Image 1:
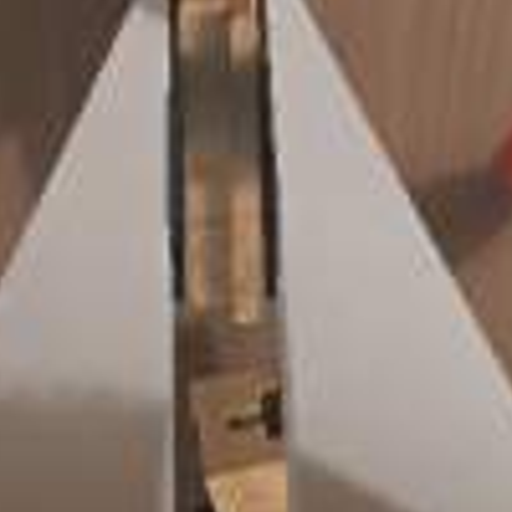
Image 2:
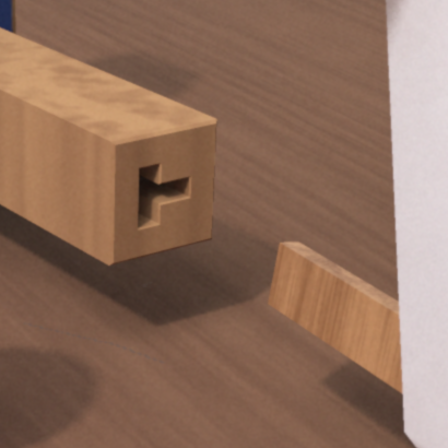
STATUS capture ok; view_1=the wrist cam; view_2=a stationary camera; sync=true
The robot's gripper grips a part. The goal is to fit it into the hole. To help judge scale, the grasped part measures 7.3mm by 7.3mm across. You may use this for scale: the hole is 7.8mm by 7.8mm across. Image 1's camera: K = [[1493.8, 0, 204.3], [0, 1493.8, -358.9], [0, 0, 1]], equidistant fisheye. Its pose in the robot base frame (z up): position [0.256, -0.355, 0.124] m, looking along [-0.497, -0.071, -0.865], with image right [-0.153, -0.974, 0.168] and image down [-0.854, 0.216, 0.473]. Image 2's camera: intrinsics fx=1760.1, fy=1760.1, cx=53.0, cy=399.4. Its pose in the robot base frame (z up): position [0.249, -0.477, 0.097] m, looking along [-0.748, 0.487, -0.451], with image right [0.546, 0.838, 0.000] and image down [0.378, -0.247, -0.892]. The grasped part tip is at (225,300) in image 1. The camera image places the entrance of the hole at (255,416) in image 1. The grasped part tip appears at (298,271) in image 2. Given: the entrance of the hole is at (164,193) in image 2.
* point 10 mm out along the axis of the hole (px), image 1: (245,377)
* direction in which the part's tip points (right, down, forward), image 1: [0.02, 0.87, 0.49]
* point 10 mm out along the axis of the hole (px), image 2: (214,217)
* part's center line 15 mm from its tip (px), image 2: (374,318)
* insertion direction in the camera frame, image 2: [-0.55, -0.38, 0.75]
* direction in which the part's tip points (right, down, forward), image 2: [-0.43, -0.40, 0.81]
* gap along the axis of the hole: 2.56 cm
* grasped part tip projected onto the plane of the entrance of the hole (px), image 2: (164,204)
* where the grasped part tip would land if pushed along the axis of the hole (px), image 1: (253,406)
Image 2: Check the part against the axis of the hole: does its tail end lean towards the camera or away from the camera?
towards
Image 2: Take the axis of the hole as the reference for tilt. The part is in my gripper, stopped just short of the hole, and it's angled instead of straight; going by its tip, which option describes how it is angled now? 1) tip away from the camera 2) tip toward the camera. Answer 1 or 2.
1
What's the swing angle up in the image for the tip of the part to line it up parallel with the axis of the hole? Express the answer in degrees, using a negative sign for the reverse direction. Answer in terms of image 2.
-3.5
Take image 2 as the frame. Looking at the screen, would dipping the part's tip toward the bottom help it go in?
Yes
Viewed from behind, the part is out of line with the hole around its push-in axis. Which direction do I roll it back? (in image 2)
Counterclockwise
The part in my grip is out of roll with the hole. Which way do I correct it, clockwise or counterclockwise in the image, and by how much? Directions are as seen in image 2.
Counterclockwise, by 9.0°.
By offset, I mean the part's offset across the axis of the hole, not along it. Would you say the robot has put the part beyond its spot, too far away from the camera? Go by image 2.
Yes
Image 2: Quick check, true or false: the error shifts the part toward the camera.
False
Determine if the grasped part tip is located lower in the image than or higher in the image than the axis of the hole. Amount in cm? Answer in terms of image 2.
lower, 0.13 cm
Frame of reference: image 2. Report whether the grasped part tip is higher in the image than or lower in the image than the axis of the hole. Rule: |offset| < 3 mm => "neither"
neither
